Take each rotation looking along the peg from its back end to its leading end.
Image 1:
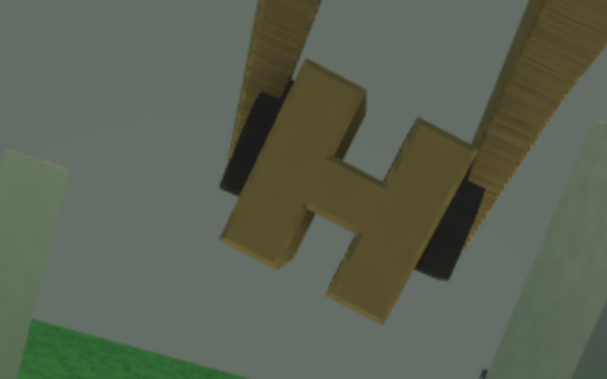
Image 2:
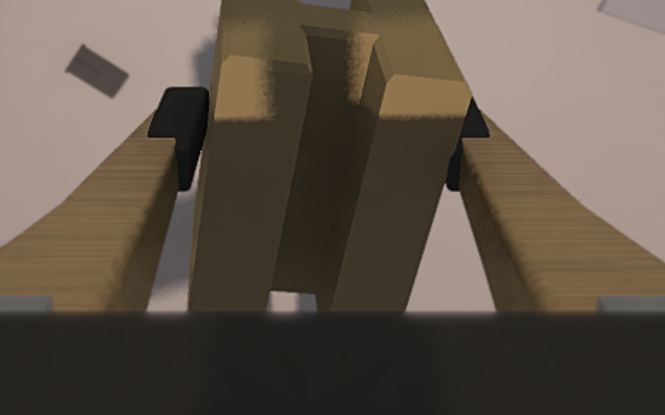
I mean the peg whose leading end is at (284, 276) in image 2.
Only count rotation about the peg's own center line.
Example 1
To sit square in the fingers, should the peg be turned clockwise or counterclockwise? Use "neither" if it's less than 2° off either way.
Clockwise
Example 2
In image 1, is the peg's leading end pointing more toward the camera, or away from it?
Toward
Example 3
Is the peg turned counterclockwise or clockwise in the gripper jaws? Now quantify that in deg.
Counterclockwise, 4°
